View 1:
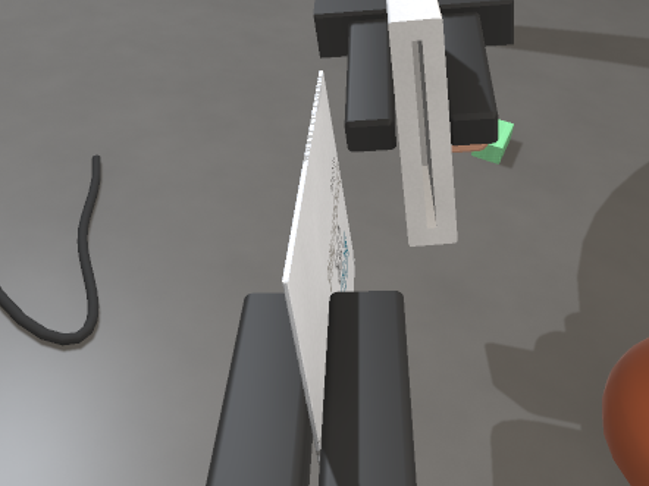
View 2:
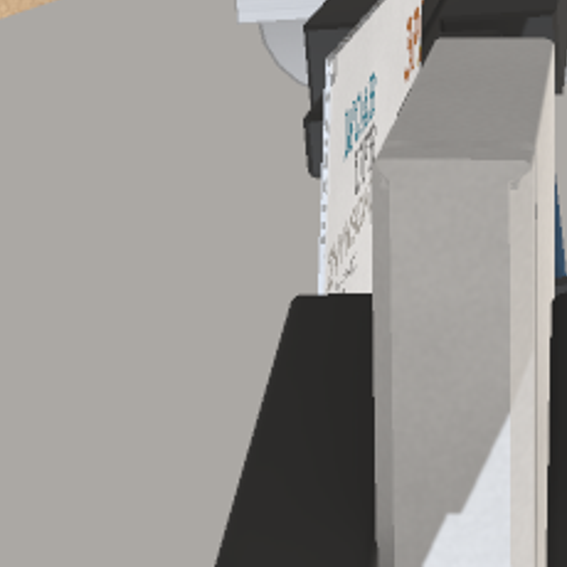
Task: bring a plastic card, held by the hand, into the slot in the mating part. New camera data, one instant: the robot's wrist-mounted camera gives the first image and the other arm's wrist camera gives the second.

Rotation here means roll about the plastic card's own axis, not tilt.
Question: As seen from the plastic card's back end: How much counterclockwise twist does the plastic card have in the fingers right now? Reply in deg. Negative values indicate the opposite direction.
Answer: 6
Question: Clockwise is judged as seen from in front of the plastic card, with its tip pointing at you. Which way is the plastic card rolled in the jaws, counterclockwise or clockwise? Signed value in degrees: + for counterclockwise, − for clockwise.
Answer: -6
